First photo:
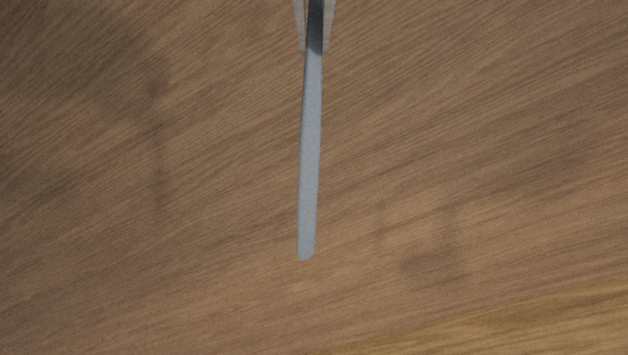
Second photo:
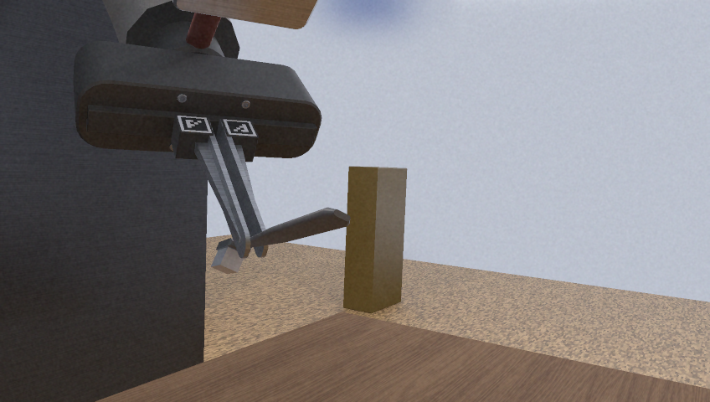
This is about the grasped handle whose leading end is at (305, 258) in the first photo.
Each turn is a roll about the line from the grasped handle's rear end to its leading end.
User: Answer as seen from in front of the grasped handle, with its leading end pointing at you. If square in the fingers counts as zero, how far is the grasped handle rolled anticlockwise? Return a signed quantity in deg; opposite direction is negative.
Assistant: -26

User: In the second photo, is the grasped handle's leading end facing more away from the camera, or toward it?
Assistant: toward

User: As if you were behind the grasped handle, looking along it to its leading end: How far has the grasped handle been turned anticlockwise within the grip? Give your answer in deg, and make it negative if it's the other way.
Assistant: 26
